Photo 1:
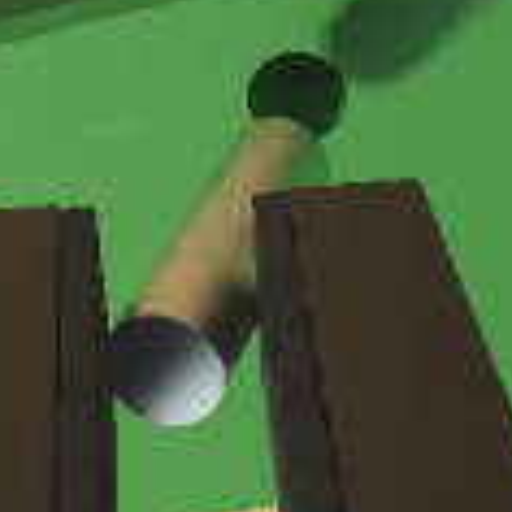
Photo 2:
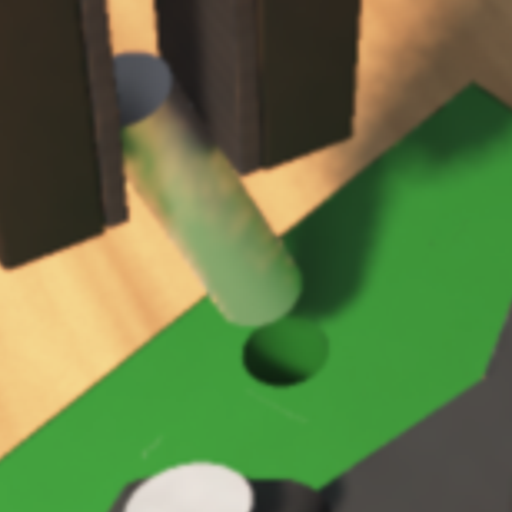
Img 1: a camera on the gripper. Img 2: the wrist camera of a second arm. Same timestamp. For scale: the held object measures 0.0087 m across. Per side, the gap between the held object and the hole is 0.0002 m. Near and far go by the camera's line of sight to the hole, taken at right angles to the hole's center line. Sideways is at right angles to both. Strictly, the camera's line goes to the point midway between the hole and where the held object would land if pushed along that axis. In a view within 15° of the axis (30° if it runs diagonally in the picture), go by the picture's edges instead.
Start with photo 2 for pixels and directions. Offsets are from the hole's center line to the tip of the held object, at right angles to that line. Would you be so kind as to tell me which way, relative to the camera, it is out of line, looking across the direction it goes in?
Toward the camera

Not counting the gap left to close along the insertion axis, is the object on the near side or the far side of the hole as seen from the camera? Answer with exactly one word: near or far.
near

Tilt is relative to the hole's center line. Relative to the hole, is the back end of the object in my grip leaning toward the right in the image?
No

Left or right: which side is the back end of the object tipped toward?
Left

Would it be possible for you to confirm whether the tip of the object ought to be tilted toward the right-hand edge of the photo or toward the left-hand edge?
It ought to be tilted toward the left-hand edge.

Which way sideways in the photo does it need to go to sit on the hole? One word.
right

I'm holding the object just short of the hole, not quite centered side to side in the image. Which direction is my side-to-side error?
Leftward.
